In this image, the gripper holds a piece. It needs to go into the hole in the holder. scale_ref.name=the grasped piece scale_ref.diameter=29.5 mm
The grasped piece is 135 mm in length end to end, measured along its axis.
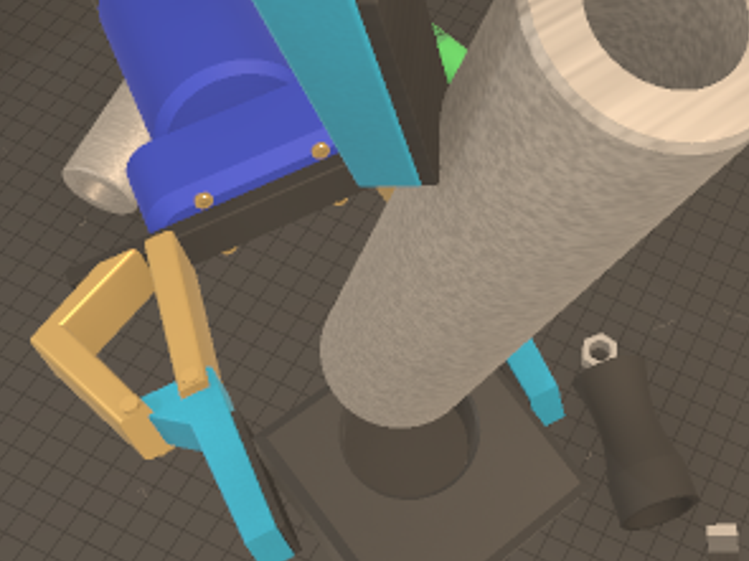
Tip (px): (399, 350)
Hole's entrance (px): (410, 429)
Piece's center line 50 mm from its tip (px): (461, 272)
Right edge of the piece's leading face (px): (475, 357)
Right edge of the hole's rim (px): (476, 432)
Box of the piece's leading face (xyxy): [320, 276, 475, 427]
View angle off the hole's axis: 11.7 deg
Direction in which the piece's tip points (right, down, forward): [-0.36, 0.32, 0.88]
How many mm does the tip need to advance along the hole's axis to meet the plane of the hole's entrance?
Can't tell exactly when looking along the axis: about 45 to 75 mm. A side view would help.
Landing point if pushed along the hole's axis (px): (390, 408)
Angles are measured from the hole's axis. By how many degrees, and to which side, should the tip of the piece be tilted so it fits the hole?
8.4° to the right
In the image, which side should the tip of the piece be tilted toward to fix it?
Right
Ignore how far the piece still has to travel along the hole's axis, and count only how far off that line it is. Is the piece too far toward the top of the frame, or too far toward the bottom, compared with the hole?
Too far toward the top
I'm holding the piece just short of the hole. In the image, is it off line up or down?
up
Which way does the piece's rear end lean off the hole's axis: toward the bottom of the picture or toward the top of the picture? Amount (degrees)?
Down, 0.3 deg
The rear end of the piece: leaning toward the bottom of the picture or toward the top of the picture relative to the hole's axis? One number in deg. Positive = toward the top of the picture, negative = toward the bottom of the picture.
-0.3
